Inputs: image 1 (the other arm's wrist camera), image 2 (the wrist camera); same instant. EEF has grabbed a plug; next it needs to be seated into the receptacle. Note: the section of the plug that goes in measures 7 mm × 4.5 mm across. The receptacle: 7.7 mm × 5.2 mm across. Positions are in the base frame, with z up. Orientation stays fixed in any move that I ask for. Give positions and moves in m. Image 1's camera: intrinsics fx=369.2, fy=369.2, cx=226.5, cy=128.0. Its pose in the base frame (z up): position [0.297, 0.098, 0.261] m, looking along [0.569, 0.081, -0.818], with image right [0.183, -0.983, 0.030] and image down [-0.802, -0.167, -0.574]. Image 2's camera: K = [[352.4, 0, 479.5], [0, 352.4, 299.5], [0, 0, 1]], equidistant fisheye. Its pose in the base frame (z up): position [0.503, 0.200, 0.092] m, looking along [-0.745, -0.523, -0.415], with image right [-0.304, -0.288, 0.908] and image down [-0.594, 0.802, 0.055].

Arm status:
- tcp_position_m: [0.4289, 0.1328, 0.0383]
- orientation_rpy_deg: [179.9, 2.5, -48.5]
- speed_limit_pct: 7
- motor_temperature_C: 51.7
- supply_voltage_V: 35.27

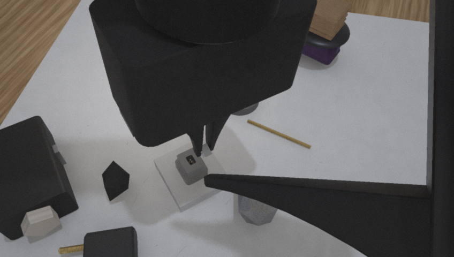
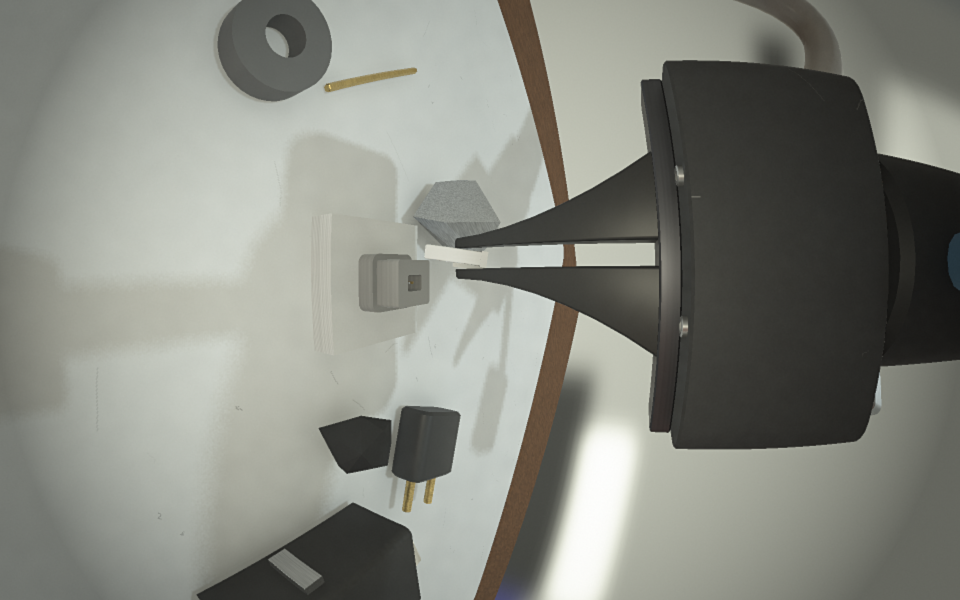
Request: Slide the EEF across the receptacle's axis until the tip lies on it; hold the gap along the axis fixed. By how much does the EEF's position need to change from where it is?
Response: [-0.0061, 0.0084, 0.0000]
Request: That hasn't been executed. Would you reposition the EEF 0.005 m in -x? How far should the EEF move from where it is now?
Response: [-0.0050, 0.0000, 0.0000]
